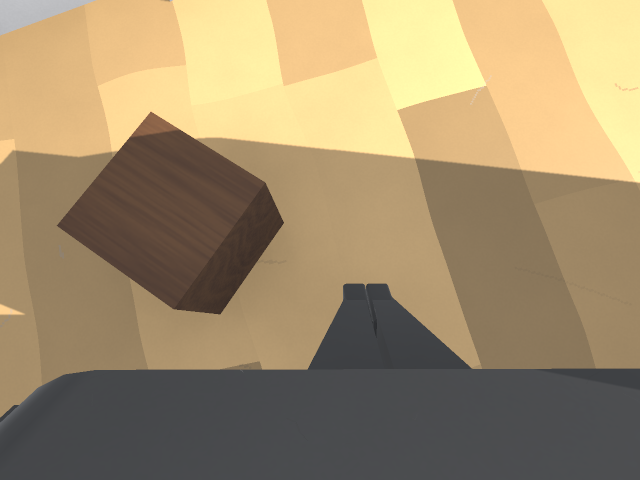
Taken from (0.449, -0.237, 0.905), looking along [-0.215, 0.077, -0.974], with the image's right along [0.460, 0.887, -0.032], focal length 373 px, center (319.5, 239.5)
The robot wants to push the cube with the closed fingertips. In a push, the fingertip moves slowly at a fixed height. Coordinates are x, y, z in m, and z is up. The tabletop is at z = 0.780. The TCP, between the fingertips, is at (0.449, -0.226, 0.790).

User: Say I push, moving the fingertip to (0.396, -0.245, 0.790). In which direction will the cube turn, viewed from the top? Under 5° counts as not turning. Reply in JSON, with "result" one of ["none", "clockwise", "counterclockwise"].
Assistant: {"result": "counterclockwise"}

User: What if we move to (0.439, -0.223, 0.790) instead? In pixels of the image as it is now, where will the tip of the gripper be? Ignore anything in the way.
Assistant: (357, 277)
